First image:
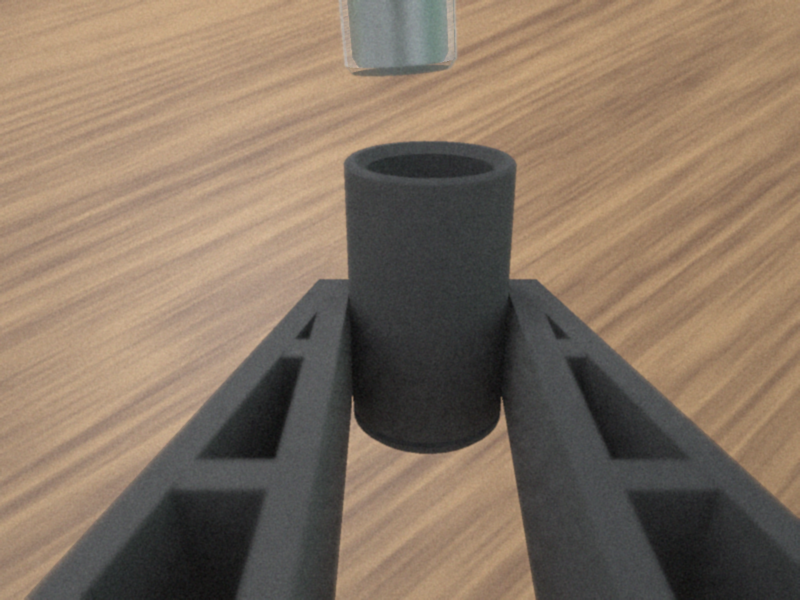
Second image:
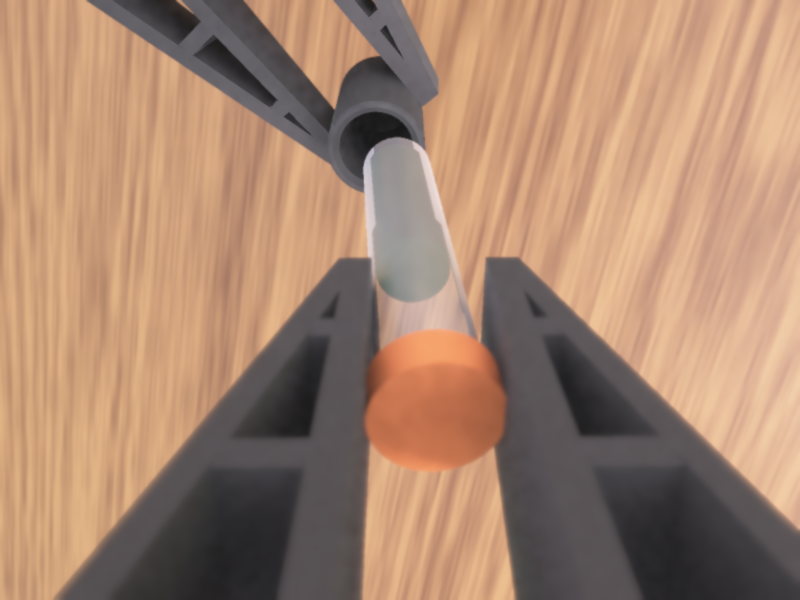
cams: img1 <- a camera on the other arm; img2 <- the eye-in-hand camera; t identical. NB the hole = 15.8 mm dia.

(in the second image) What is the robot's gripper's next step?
Swing the held test tube's tail end 4° left, pivoting on its leading end. Shift the held test tube 0.44 cm left. Then guide it straight in.
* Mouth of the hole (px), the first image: x=429, y=158
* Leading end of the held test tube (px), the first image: x=401, y=70
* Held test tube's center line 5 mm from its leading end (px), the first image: x=398, y=25
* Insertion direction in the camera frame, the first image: [0.00, 0.90, 0.43]
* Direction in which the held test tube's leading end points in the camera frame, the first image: [0.07, 0.92, 0.40]
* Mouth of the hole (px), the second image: x=376, y=150
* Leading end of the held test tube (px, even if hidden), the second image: x=396, y=168
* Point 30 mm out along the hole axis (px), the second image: x=370, y=213
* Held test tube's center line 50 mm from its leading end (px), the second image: x=418, y=301
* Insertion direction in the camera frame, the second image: [0.00, -0.55, 0.83]
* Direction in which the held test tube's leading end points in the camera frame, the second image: [-0.07, -0.54, 0.84]
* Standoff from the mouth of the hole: 0.99 cm
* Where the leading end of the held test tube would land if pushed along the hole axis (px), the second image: x=397, y=149
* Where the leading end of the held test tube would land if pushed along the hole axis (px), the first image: x=401, y=153
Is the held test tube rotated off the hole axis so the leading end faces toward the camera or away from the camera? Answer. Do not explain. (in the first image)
Toward
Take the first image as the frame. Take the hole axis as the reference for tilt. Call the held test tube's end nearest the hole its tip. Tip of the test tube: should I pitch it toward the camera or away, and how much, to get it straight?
Away, 2°
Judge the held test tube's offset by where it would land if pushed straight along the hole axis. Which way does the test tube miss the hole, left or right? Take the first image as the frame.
left
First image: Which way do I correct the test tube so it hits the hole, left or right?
right
